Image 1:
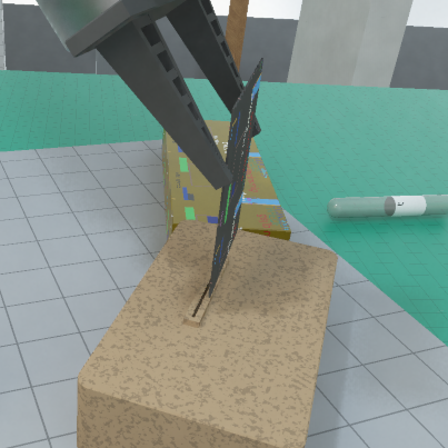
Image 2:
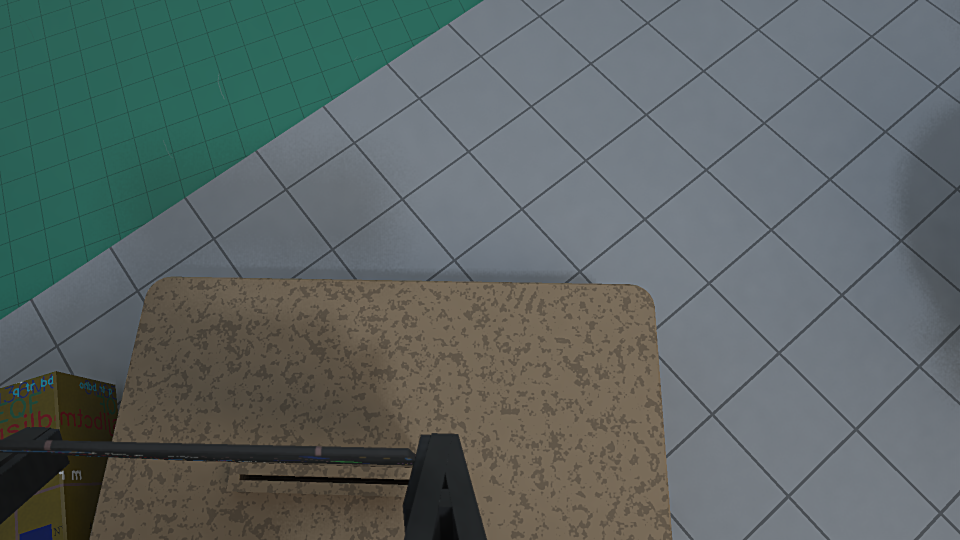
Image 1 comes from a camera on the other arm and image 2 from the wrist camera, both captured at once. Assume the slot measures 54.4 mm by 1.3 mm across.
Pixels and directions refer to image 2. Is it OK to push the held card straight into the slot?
No. Swing the held card's rear end 6.1 degrees away from the viewer, pivoting on its leading end. Move the held card 4.3 mm toward the bottom of the picture and 6.3 mm toward the viewer. Then guide it straight in.
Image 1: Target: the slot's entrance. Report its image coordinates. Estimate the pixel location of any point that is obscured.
(208, 284)
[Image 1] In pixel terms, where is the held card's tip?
(223, 262)
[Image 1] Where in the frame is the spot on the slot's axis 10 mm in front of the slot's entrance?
(211, 266)
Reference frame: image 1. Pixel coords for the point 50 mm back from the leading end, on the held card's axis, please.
(237, 165)
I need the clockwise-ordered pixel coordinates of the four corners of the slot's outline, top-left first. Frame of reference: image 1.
(220, 257), (223, 258), (195, 315), (192, 315)
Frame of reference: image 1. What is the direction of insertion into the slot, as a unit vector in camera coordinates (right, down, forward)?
[-0.07, 0.84, 0.53]
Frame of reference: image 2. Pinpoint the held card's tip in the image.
(310, 461)
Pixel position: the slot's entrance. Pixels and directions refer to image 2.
(345, 480)
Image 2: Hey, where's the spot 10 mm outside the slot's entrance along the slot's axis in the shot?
(334, 480)
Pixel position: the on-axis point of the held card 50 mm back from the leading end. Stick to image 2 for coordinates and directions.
(246, 456)
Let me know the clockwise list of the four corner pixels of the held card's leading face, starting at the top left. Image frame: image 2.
(200, 457), (417, 461), (417, 465), (200, 461)
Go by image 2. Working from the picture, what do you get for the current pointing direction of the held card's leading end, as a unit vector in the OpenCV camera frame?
[-0.07, 0.33, 0.94]
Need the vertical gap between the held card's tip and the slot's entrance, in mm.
9.7 mm
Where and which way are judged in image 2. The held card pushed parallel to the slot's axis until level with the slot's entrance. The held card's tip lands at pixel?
(322, 462)
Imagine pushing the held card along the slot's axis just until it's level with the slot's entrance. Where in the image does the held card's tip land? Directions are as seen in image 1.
(220, 279)
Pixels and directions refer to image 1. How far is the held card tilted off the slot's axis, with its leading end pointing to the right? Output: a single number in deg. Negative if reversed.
0.9
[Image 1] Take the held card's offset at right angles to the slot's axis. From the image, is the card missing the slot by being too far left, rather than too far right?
No
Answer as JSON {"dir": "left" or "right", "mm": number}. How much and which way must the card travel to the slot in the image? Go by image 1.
{"dir": "left", "mm": 5.2}
